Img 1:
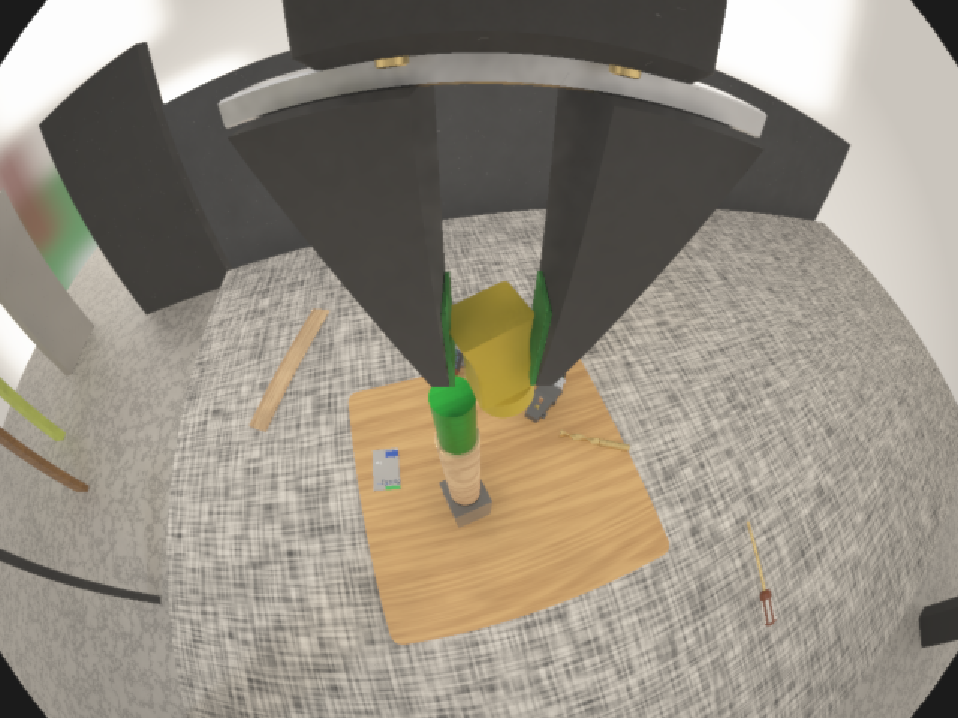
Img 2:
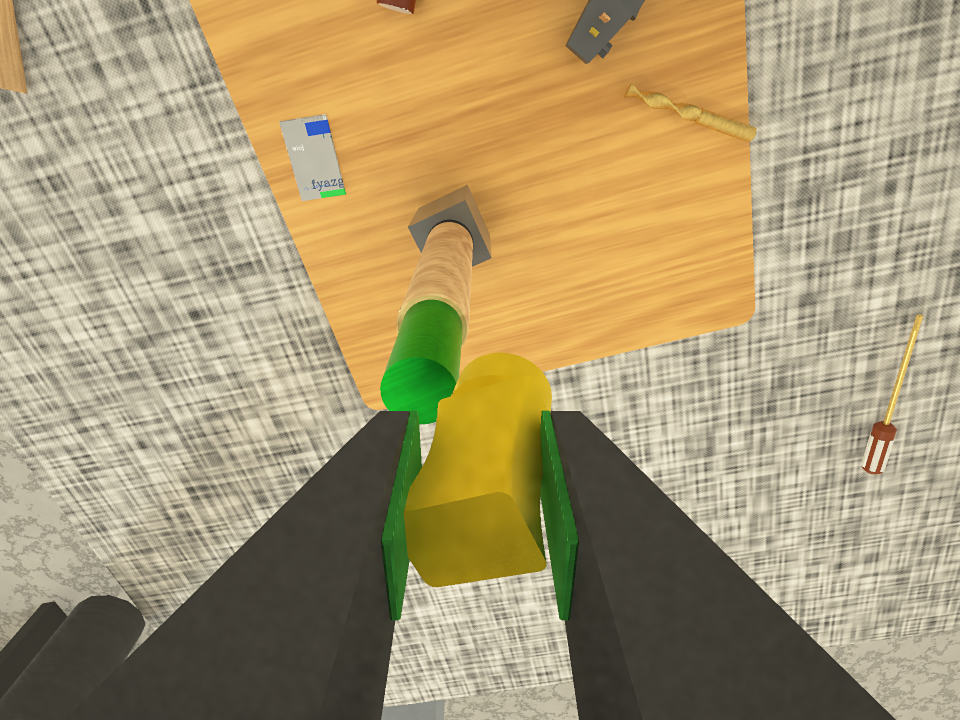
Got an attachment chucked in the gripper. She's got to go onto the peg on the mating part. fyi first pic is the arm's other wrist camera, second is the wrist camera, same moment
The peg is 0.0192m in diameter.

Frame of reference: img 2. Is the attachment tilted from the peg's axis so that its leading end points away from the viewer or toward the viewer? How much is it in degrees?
3° toward
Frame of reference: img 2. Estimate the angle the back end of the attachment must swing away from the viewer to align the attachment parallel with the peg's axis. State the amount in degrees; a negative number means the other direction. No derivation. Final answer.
-3
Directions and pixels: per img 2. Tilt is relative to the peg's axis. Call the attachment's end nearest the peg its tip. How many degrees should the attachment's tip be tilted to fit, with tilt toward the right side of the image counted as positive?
-10°
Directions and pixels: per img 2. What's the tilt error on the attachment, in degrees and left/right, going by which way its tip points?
10° right
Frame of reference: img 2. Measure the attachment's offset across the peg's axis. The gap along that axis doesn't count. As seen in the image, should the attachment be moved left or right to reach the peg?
Left
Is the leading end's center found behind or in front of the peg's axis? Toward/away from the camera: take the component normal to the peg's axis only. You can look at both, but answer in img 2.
in front
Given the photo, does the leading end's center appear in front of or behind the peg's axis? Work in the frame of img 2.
in front
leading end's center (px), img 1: [504, 391]
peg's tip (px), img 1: [451, 396]
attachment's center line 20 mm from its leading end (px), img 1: [498, 363]
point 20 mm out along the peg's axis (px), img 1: [448, 367]
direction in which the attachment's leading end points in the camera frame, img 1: [0.18, 0.55, 0.82]
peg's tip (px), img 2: [419, 392]
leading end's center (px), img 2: [503, 394]
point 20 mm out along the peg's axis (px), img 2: [409, 439]
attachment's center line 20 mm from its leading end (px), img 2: [490, 445]
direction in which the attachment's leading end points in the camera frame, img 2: [0.18, -0.48, 0.86]
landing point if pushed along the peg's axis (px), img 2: [503, 389]
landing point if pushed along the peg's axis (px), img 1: [504, 393]
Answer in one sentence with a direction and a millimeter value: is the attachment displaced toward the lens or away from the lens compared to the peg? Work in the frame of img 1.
It is displaced 0.9 mm away from the lens.
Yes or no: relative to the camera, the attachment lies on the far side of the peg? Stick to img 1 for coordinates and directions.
Yes
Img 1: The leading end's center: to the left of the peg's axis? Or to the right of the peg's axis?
right
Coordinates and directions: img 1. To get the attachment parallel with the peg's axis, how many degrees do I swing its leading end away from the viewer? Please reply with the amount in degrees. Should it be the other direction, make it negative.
-2
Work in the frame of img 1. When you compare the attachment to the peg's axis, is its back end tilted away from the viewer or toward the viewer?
toward
